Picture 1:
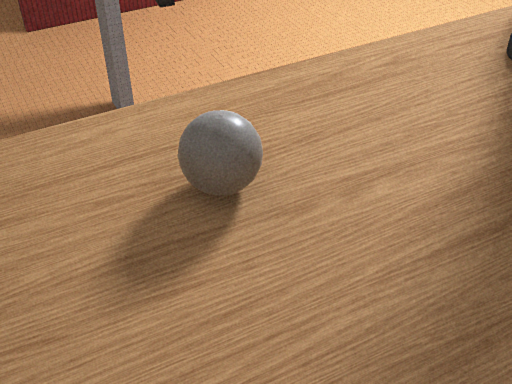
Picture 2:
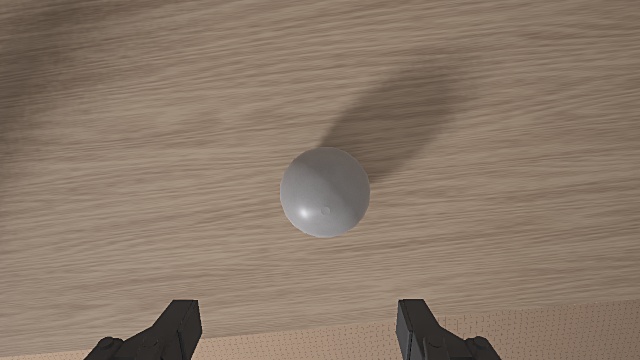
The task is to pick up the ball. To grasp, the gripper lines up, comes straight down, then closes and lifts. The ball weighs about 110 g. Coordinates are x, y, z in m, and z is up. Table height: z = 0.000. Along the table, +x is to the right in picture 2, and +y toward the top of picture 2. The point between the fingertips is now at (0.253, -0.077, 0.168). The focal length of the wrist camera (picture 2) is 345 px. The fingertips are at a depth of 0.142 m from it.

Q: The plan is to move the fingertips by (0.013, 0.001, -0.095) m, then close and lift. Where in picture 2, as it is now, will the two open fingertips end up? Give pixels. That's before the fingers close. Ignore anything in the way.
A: (265, 215) and (386, 214)

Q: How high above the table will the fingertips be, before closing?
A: 0.073 m

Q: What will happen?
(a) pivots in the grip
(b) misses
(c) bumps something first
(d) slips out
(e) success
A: b
